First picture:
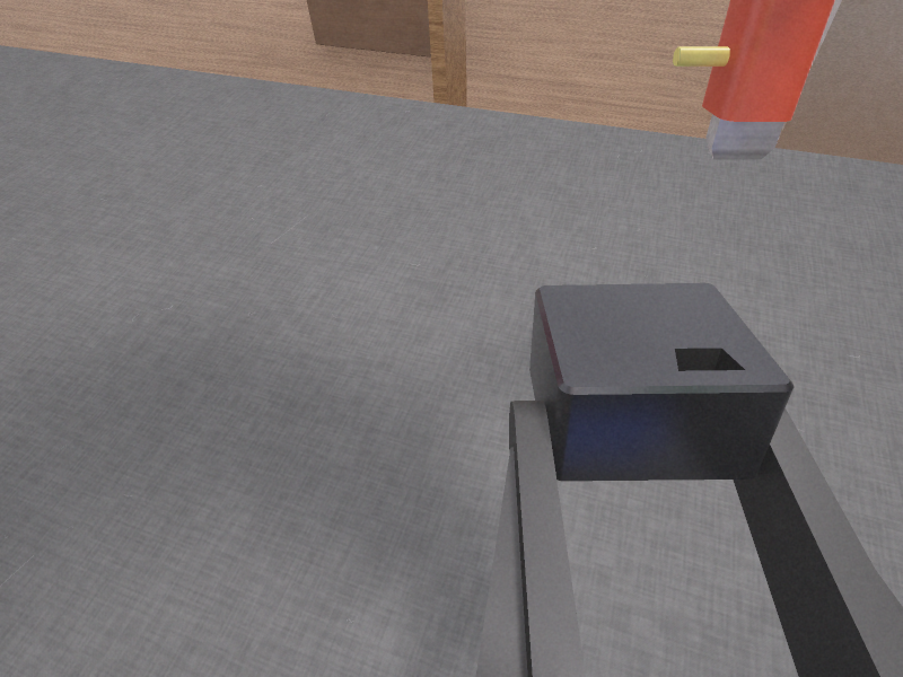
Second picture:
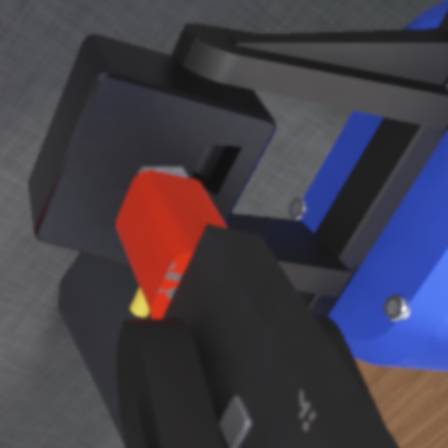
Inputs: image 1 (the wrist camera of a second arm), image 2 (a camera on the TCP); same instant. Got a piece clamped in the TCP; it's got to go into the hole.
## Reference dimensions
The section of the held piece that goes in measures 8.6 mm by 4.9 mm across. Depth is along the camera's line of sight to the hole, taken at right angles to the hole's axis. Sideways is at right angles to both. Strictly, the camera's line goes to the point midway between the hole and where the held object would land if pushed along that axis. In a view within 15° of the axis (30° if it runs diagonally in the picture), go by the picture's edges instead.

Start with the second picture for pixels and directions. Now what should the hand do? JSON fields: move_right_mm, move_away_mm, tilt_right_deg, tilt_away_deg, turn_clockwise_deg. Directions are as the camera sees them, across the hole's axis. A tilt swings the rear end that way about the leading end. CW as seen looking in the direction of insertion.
{"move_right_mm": 9.1, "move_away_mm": 15.0, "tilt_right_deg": -3, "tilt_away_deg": -1, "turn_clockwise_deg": 1}
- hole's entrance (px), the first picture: (704, 359)
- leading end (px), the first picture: (731, 154)
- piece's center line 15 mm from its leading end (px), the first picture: (769, 33)
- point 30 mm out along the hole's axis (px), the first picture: (771, 135)
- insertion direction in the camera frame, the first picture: [0.02, 0.82, 0.56]
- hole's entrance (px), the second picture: (214, 167)
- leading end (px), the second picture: (148, 186)
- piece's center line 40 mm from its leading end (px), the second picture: (251, 395)
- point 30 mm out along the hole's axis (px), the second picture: (270, 277)
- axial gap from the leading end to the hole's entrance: 23.0 mm
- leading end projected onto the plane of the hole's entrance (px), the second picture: (121, 112)
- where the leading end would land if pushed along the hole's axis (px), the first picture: (694, 297)

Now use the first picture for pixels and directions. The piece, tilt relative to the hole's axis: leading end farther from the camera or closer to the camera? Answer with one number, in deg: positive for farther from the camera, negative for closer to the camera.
2

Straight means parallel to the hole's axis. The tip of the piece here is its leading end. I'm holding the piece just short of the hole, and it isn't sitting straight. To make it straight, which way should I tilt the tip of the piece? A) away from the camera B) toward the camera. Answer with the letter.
B
